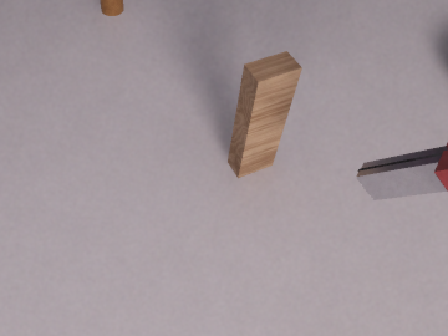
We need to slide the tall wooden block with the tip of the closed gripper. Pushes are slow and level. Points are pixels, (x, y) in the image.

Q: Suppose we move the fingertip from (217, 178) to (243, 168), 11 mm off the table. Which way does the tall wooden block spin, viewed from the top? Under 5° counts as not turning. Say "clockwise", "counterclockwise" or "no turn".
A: counterclockwise
